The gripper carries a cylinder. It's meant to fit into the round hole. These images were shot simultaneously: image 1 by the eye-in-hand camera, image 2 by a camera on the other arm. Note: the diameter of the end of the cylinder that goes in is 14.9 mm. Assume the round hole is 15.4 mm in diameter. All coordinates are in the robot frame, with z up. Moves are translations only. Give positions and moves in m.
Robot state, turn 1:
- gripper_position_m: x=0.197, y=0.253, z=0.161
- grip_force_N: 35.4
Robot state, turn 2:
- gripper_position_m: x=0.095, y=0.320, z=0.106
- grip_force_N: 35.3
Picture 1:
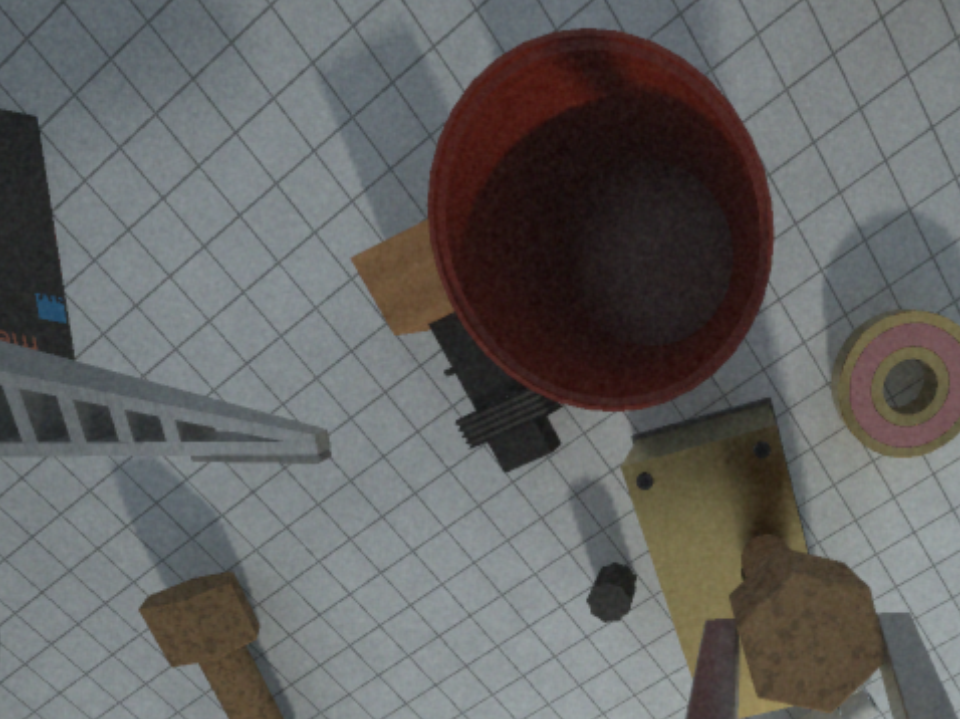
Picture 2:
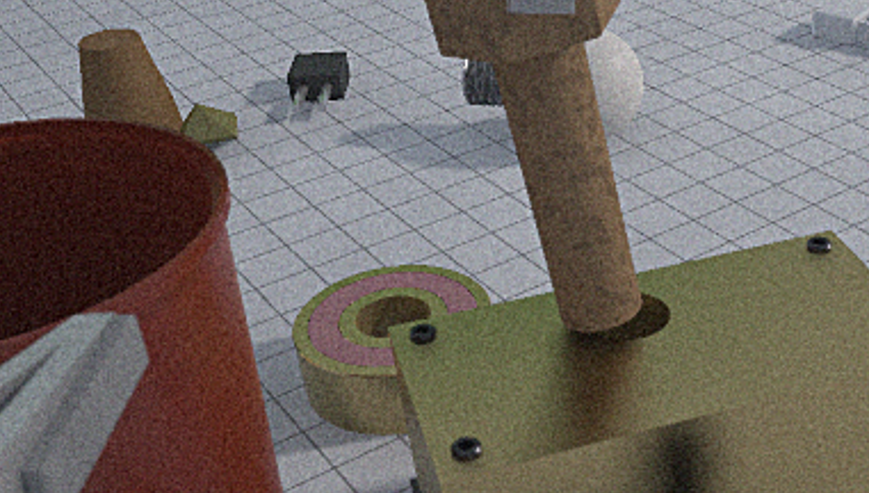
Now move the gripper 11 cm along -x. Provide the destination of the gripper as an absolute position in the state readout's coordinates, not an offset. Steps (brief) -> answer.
Now at x=0.095, y=0.320, z=0.106
Move by x=-0.110, y=0.000, z=0.000
x: 0.095 - 0.110 = -0.015
y: 0.320 + 0.000 = 0.320
z: 0.106 + 0.000 = 0.106
=> x=-0.015, y=0.320, z=0.106
